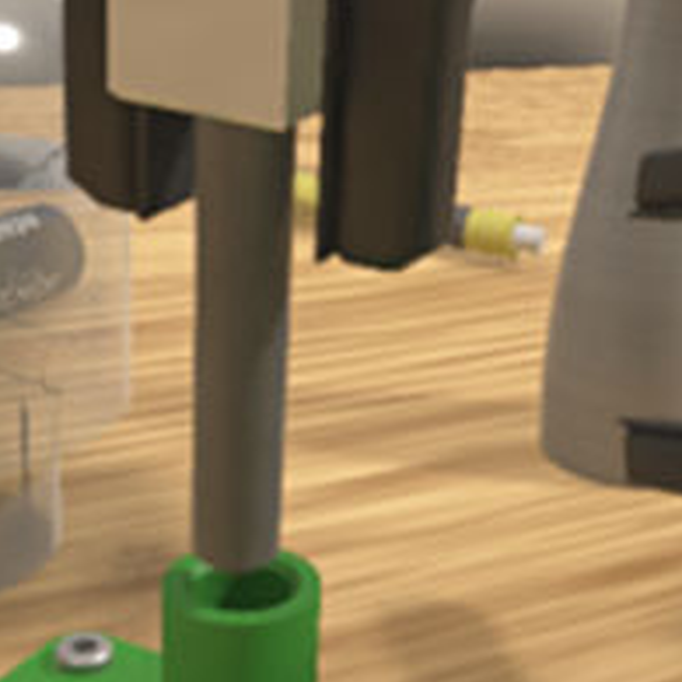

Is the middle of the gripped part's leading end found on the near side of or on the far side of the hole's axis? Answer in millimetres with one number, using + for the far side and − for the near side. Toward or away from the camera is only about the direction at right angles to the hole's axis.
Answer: -1.3
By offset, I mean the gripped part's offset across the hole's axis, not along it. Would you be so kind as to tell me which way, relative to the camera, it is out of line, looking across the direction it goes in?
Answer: Toward the camera
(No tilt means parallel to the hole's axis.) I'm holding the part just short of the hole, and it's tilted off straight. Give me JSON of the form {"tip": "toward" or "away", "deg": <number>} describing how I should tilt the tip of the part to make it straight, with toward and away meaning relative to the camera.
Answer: {"tip": "toward", "deg": 4.4}
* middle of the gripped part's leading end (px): [235, 557]
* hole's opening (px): [242, 581]
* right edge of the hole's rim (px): [292, 581]
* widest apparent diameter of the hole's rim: 101 px
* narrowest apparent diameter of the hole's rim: 51 px
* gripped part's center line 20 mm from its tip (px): [241, 330]
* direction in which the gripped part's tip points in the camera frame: [-0.07, 0.92, 0.38]
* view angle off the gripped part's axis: 56.7°
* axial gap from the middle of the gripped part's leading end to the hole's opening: 2.9 mm
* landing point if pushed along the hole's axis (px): [234, 589]
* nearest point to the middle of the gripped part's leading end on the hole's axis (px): [243, 549]
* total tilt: 4.4°
